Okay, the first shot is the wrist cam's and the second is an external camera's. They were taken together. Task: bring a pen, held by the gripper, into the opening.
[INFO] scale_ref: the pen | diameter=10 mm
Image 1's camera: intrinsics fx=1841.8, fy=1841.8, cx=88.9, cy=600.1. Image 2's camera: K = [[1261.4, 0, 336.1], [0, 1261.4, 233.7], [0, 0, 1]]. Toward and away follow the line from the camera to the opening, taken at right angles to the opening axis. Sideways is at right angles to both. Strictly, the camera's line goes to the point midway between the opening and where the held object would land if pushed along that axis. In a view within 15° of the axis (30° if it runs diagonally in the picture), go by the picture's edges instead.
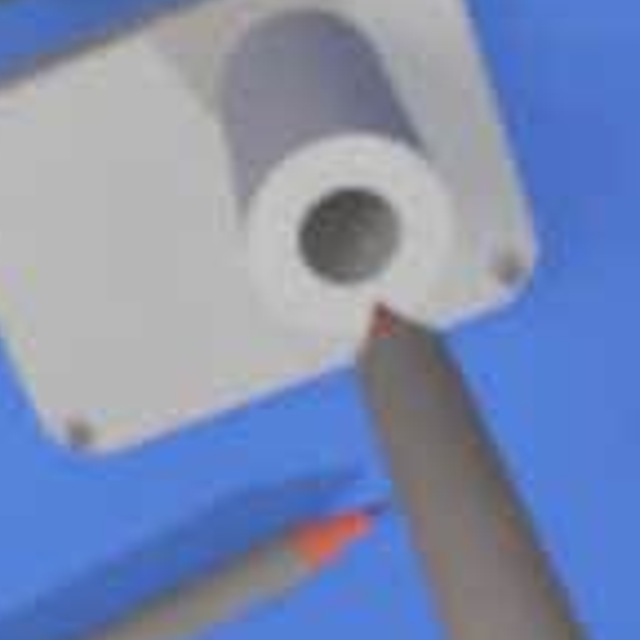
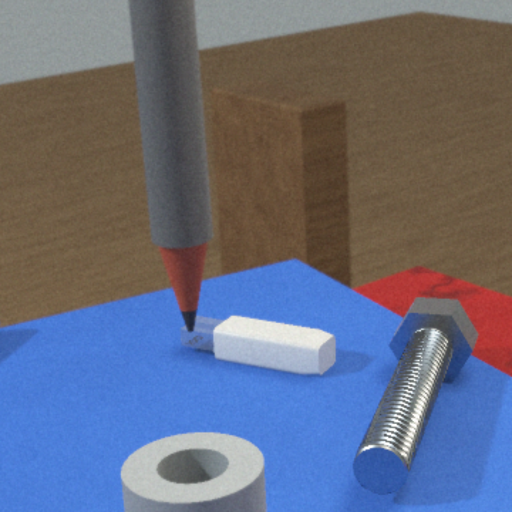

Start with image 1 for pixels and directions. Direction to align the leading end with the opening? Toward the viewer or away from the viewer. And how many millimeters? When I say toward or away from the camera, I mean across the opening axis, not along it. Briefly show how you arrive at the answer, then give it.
Image 1: leading end at (377, 304), opening at (349, 236)
Image 2: leading end at (190, 330), opening at (192, 465)
Let g be the gap along the axis, d the offset away from image 1's camera, and s the offset to the right in image 1
s ≈ 0.6 mm
In image 1 it looks 7.9 mm out along the axis: 0.36 g + 0.93 d = 7.9
In image 2 it looks 22.3 mm out along the axis: 0.88 g + 0.09 d - 0.47 s = 22.3
Solving: g = 25.8 mm, d = -1.5 mm
Answer: away, 1.5 mm

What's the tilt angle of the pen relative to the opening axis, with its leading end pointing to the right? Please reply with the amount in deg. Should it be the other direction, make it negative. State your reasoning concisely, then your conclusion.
Leading end at (377, 304)
50 mm back along its center line: (467, 524)
If it were straight, that would be at (452, 525)
The difference has a component of 14.6 px to the right
At about 11.98 px/mm, that's 14.6 / 11.98 = 1.2 mm
Its tail end leans asin(1.2 / 50) = 1° that way, so its leading end points to the left
Answer: -1
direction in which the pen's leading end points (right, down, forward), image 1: [-0.02, -0.51, 0.86]
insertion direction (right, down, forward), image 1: [0.01, -0.51, 0.86]
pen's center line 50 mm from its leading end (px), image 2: (164, 36)
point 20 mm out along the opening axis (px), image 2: (184, 361)
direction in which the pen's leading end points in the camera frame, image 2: [0.04, 0.94, 0.34]
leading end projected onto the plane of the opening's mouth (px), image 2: (200, 467)
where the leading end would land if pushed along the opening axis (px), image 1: (350, 223)

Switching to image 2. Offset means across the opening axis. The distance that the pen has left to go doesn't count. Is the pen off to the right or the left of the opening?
It's off to the right.

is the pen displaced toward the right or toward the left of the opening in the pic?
toward the right

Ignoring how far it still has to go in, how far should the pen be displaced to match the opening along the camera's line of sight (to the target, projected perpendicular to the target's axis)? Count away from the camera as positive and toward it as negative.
+0.8 mm
